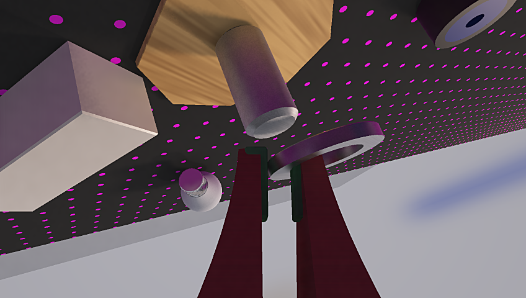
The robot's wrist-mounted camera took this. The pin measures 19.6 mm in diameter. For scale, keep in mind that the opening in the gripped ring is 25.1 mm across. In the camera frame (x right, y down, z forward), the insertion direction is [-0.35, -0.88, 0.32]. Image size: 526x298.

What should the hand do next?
Tilt the gripped ring's tail end 3 degrees right and 4 degrees to the near side, pivoting on its leading end. Move the gripped ring 1.17 cm left. Then slide it straight on.
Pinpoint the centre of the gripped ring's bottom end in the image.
[321, 147]
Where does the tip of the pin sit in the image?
[274, 127]
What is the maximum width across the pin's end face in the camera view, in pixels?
45 px
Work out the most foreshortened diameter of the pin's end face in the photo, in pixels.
17 px
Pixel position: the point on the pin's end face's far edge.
[278, 134]
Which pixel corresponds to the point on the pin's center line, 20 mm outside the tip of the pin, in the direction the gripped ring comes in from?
[296, 180]
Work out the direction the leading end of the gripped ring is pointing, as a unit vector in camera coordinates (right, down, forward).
[-0.31, -0.92, 0.25]
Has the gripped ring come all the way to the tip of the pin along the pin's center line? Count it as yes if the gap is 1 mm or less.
no
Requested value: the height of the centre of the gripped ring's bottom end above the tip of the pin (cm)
1.29 cm
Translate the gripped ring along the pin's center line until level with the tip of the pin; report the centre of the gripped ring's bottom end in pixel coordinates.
[305, 113]
